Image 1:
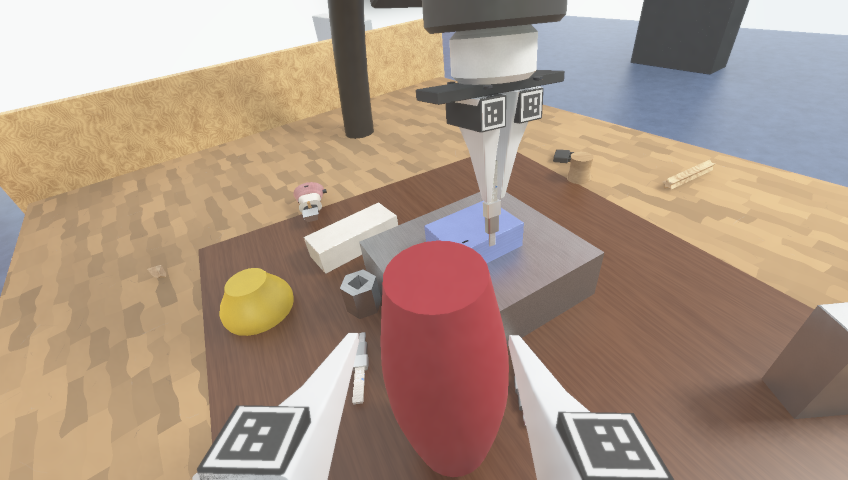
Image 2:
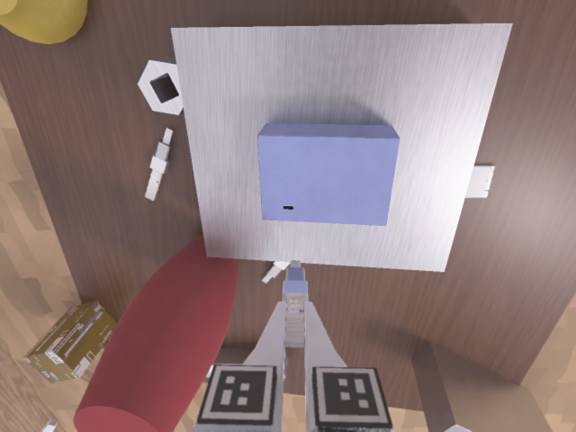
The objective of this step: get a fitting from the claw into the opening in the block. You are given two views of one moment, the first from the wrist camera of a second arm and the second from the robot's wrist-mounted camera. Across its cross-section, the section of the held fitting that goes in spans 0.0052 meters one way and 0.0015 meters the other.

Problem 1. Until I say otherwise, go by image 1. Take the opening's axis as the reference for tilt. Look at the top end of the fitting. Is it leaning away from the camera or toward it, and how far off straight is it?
Away from the camera, 9 degrees
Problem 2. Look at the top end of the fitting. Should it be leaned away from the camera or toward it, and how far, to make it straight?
Toward the camera, 9 degrees
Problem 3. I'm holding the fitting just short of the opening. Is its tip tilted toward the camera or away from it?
Toward the camera.
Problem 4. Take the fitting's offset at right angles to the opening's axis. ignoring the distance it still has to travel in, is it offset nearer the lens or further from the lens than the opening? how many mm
nearer the lens, 17.9 mm
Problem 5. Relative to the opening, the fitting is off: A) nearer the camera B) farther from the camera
A
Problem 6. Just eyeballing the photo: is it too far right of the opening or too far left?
It's too far right.
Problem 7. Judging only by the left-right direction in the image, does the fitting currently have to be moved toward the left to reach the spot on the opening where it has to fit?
Yes
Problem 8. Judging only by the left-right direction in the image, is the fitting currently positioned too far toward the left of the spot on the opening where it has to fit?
No
